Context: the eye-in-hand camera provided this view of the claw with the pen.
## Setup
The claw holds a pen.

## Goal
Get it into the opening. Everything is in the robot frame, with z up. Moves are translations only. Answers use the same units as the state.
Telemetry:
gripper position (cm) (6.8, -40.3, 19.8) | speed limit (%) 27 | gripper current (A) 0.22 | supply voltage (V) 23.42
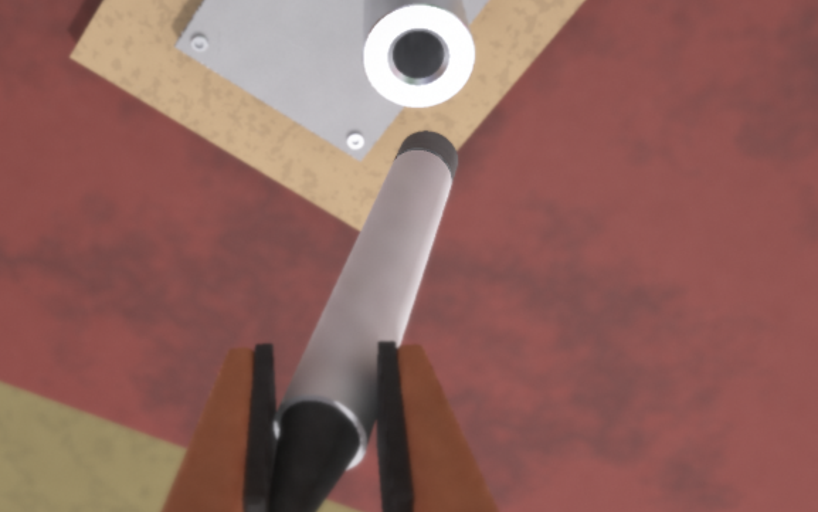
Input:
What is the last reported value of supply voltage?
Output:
23.42 V
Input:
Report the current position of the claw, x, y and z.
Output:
(6.8, -40.3, 19.8)
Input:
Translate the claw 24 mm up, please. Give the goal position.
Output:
(6.8, -40.3, 22.2)
